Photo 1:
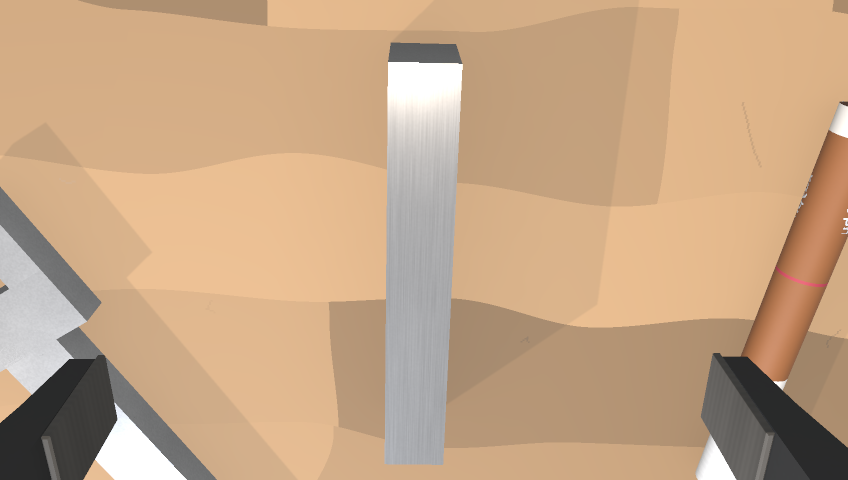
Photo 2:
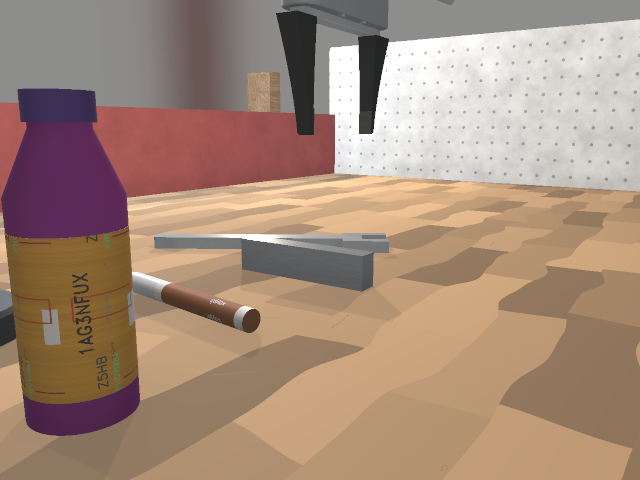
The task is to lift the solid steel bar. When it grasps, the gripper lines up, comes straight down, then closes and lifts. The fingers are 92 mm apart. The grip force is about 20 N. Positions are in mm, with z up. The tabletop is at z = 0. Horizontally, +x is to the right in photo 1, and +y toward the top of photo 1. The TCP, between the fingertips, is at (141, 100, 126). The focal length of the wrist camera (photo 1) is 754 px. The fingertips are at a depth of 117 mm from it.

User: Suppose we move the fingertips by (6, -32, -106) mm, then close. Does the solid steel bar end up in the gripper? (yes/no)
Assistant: yes
